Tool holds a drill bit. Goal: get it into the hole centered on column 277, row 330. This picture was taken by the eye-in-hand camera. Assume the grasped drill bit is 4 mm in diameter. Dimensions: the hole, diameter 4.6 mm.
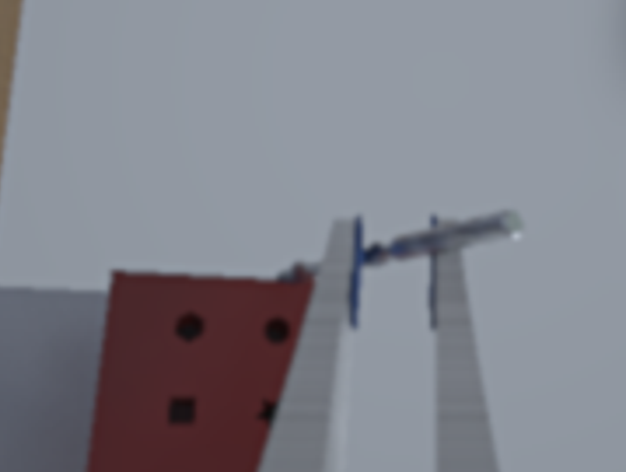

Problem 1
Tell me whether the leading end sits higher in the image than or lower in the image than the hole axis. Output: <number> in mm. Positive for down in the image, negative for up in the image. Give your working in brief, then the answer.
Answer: Leading end at (284, 275), hole at (277, 330)
Gap along the axis ≈ 1.0 mm
Pushed straight in, it lands at (284, 276)
Its miss has a component of 54.6 px up in the image
Scale that way ≈ 5.98 px/mm
Offset = 54.6 / 5.98 = 9.1 mm
Final answer: -9.1
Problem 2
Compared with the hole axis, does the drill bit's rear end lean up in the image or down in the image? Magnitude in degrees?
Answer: Down, 2°
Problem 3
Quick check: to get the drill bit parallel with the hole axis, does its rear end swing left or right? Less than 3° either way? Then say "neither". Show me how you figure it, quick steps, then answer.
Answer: Leading end at (284, 275)
50 mm back along its center line: (496, 226)
If it were straight, that would be at (328, 192)
The difference has a component of 179.5 px right
At about 7.44 px/mm, that's 179.5 / 7.44 = 24.1 mm
Its rear end leans asin(24.1 / 50) = 29° that way, so its leading end points left
Final answer: Left
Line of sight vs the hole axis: 11°
